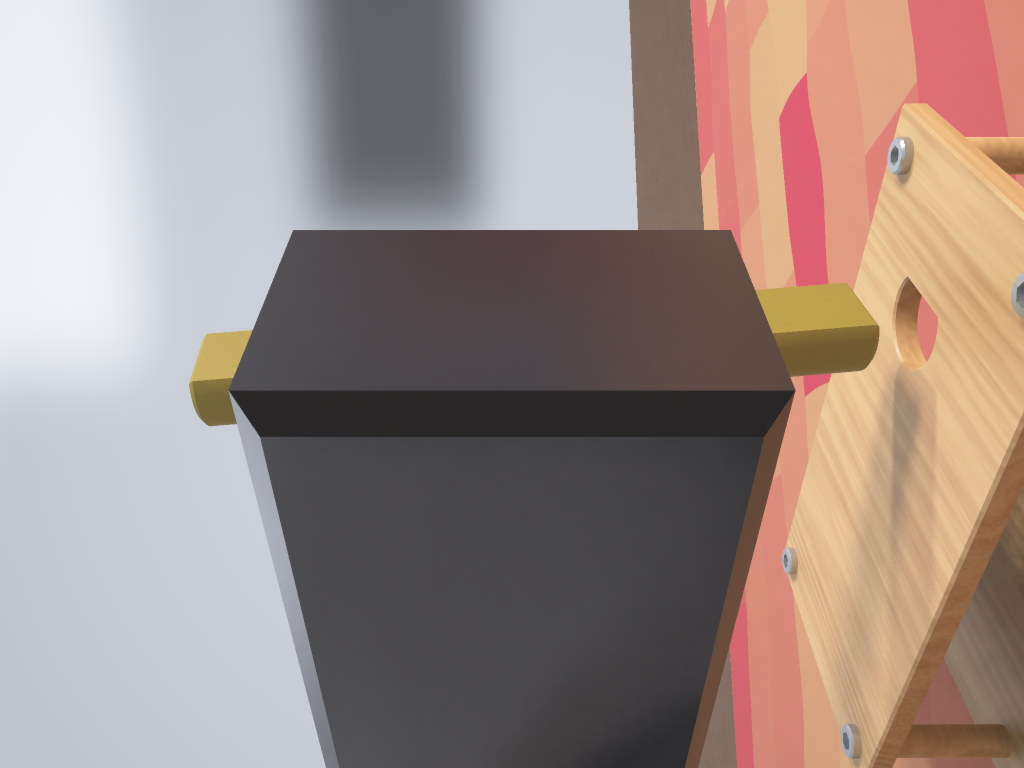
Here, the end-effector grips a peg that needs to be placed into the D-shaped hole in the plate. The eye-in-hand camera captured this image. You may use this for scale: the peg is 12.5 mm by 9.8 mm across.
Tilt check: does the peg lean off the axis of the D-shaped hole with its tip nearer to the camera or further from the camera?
further
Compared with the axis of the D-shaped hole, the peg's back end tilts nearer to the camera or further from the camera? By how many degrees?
3° nearer
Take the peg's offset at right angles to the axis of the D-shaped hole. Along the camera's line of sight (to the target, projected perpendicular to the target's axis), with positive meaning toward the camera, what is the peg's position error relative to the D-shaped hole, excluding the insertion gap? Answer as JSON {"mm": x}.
{"mm": 0.8}
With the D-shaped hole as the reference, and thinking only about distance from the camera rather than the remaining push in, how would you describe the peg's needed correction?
Further from the camera
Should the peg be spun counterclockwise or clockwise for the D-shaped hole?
Counterclockwise
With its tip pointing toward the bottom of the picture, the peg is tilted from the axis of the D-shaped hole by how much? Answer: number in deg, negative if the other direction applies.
-5
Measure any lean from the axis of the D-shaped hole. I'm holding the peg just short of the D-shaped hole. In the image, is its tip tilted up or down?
Up
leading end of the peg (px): [859, 324]
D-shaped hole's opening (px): [913, 321]
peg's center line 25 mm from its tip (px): [677, 339]
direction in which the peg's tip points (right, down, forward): [1.00, -0.08, 0.05]
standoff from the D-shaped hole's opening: 7.7 mm
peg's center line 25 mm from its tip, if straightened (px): [675, 324]
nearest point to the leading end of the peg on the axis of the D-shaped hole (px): [857, 321]
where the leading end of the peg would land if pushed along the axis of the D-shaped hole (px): [916, 324]
